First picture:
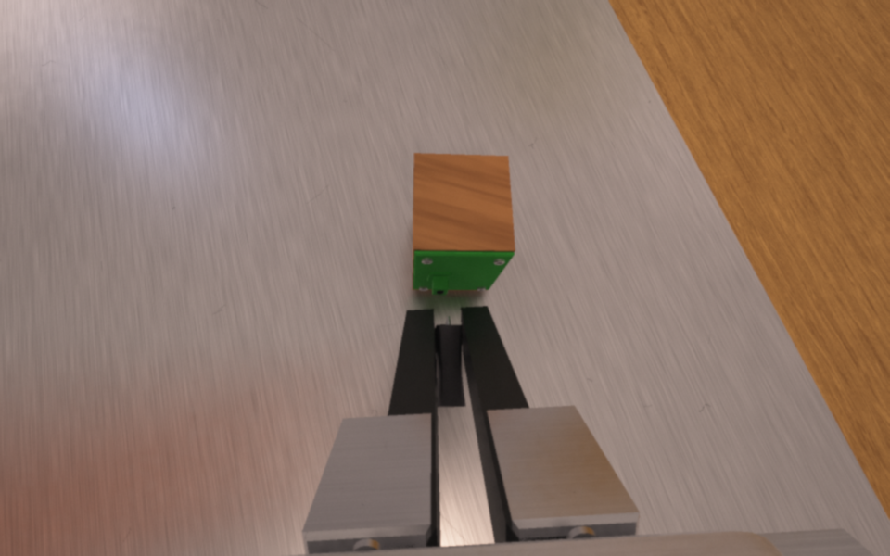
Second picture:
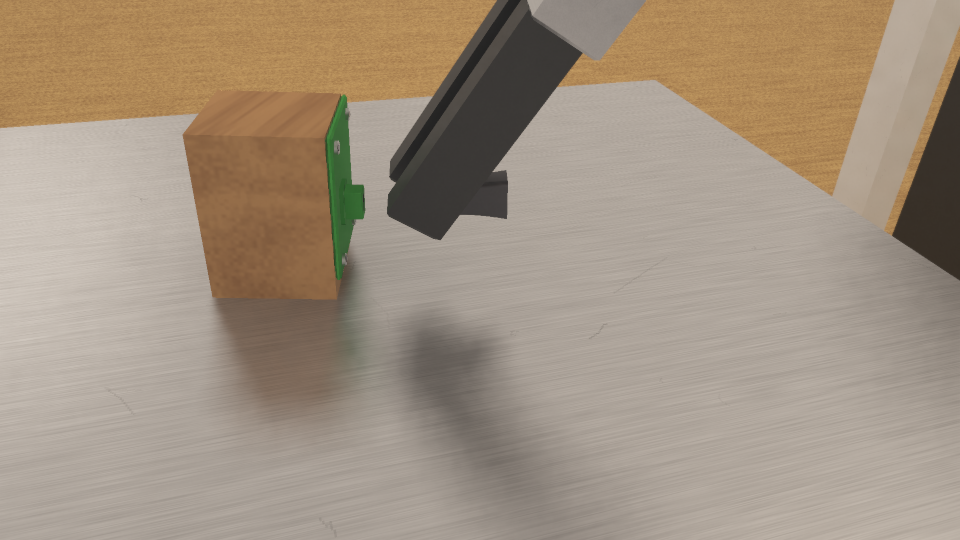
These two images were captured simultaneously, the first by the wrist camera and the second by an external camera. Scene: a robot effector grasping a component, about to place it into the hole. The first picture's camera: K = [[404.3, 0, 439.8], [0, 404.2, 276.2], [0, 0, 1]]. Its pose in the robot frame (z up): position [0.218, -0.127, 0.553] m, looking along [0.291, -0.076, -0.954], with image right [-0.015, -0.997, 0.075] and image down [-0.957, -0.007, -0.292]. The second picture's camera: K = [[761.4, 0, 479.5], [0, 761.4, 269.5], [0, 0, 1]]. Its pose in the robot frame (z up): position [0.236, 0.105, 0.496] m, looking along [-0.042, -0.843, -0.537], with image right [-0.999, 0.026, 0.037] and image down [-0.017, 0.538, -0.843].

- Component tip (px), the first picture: (448, 316)
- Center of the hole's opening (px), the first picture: (440, 292)
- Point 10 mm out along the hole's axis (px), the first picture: (440, 312)
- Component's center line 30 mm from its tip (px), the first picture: (449, 383)
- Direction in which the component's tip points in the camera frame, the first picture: [-0.02, -0.95, 0.32]
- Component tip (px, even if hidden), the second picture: (397, 195)
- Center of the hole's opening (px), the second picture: (363, 202)
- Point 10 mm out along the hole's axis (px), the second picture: (391, 202)
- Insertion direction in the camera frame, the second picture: [-1.00, -0.02, -0.04]
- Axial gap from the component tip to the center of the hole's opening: 12.1 mm
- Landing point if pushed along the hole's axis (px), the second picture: (364, 194)
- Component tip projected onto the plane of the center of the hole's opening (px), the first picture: (447, 291)

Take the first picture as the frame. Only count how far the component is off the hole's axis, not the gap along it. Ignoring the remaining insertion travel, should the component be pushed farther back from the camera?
Yes.

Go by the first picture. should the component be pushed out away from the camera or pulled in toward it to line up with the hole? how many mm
pushed out away from the camera, 1.0 mm

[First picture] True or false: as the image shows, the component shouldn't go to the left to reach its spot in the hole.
False

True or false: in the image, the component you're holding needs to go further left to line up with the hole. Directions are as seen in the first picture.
True

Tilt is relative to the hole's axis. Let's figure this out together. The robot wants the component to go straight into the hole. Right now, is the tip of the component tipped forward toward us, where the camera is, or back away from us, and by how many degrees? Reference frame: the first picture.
Back away from us, 2 degrees.

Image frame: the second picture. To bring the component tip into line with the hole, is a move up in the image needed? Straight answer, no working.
No

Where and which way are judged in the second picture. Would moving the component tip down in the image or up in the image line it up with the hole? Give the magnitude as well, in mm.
Down, 2.7 mm

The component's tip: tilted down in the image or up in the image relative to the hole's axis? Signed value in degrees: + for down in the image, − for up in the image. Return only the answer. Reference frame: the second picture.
2

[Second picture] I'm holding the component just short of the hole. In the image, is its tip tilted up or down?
Down
